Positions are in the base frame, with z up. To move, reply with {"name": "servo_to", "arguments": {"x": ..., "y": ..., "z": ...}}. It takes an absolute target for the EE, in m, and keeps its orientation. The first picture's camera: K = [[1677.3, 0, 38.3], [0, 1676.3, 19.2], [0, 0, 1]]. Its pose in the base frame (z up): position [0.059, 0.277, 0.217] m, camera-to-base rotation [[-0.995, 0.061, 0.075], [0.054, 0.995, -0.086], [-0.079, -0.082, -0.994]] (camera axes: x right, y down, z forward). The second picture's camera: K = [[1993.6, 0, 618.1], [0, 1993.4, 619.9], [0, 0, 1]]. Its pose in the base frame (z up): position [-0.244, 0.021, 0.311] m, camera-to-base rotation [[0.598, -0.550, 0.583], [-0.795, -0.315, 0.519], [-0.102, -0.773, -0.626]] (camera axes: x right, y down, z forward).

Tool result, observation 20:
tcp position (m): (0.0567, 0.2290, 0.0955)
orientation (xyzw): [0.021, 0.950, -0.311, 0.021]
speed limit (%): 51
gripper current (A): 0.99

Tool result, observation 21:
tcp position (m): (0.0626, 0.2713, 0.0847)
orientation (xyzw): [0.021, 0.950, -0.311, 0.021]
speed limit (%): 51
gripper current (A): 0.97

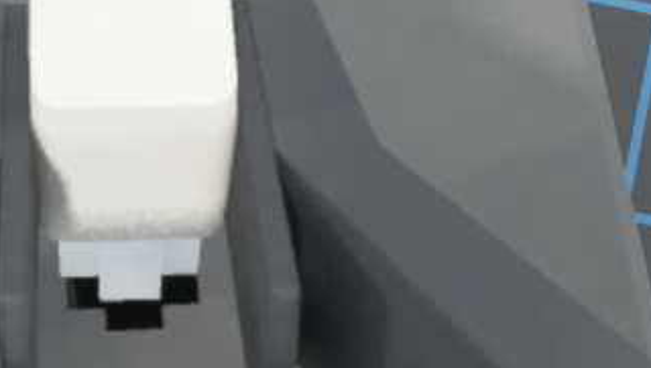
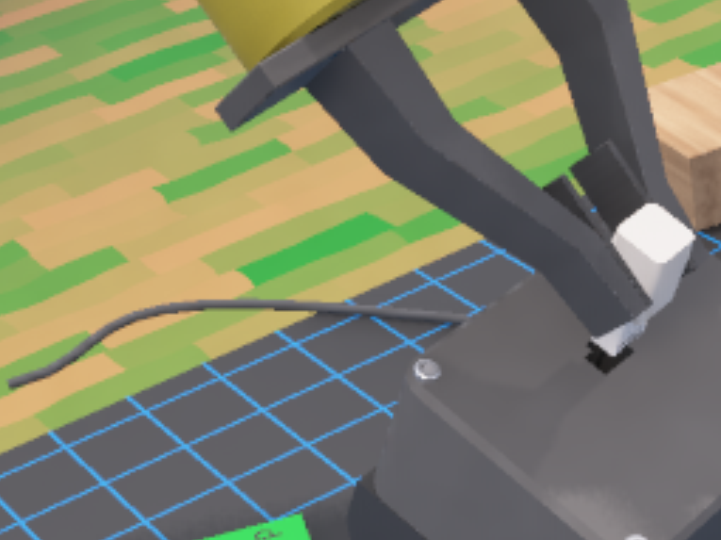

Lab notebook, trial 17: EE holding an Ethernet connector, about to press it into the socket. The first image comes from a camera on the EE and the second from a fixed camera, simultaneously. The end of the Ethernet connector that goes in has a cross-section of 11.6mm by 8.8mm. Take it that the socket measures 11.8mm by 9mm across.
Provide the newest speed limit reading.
51%

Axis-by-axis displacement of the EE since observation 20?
(0.0059, 0.0423, -0.0108)

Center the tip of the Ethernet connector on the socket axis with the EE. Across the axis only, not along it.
{"name": "servo_to", "arguments": {"x": 0.0625, "y": 0.2713, "z": 0.0847}}
